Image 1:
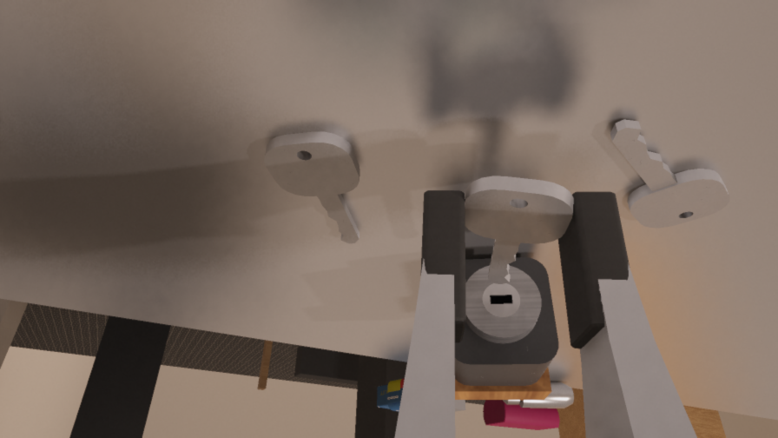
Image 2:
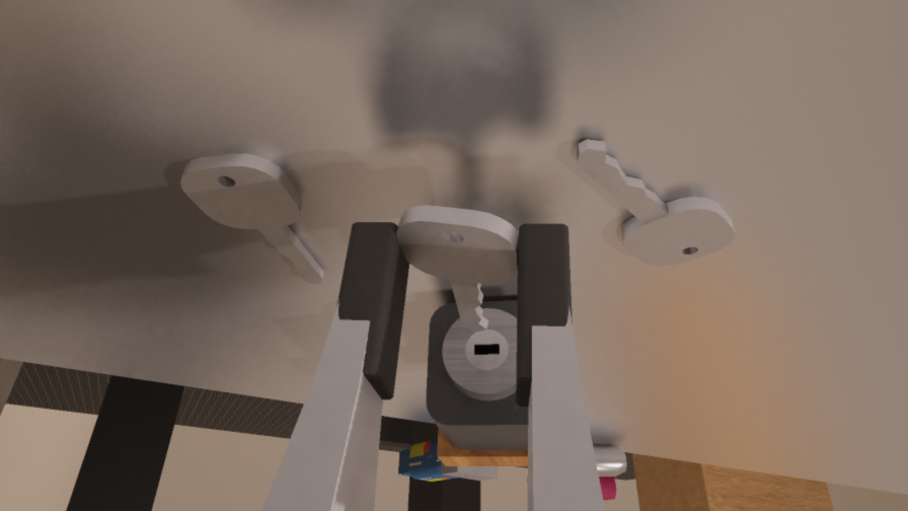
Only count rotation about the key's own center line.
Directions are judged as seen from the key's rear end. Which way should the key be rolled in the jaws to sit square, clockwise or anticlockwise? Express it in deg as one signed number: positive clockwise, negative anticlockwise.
-8
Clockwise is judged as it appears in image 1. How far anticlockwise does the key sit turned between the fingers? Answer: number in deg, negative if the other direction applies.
-8
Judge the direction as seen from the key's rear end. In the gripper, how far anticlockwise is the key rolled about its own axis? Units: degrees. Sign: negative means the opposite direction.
-8
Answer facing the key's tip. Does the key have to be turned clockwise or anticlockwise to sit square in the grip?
Clockwise
